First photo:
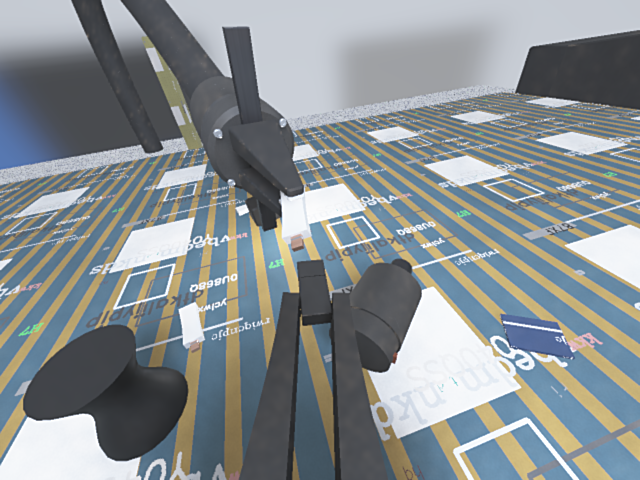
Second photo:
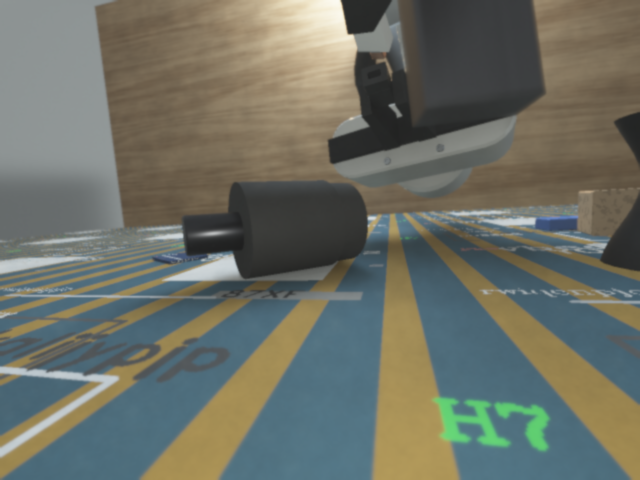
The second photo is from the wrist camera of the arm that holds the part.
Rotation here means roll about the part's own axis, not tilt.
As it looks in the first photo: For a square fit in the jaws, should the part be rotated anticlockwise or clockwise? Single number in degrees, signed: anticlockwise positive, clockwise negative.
-22
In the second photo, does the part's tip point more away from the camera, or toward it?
away
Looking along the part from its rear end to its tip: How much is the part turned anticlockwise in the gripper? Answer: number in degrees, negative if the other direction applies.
-22
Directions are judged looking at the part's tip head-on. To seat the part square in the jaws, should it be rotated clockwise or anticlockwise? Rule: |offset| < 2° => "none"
clockwise
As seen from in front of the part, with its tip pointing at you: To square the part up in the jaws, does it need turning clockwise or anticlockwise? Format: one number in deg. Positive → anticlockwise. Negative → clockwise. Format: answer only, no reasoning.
-22
